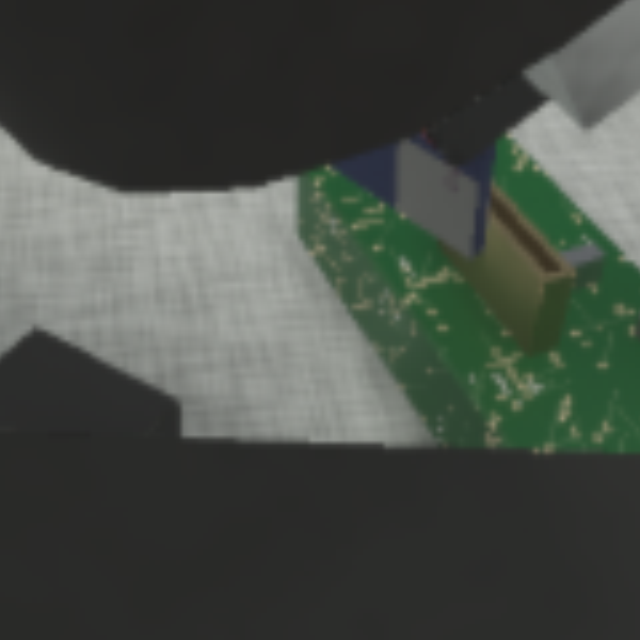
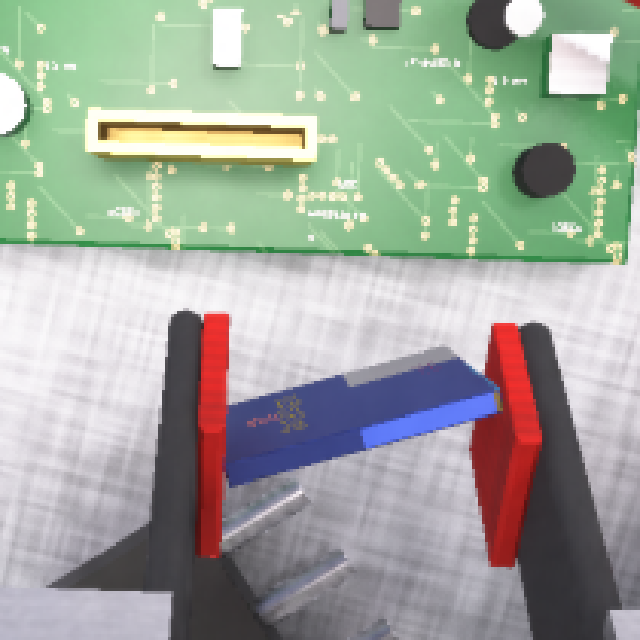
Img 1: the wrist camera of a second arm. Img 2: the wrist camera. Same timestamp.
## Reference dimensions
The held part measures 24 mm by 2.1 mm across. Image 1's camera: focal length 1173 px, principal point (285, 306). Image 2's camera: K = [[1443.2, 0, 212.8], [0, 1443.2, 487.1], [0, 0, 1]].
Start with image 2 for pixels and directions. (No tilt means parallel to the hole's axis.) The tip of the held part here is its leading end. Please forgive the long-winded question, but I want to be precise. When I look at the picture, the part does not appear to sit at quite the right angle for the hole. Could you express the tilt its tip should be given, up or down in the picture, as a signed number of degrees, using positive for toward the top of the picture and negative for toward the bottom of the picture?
-2°
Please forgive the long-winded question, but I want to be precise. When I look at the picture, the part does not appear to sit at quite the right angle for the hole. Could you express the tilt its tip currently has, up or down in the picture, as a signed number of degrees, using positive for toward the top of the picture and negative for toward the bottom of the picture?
+2°
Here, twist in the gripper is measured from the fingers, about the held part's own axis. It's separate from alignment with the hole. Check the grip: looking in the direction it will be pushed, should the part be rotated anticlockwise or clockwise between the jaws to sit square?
It should be rotated clockwise between the jaws.
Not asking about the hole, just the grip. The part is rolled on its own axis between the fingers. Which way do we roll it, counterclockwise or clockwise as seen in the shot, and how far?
Clockwise, 18°
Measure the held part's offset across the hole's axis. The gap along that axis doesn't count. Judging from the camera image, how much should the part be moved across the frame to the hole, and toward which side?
14.6 mm toward the left
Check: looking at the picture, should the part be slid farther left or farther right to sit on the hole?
Farther left
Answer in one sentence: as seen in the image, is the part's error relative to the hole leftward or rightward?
Its error is rightward.
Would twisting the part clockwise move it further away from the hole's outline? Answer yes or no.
No
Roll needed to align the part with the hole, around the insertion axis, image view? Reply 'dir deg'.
cw 18
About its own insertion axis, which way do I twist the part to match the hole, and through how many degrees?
Clockwise, through 18 degrees.
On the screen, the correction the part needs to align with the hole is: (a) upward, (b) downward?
(a) upward
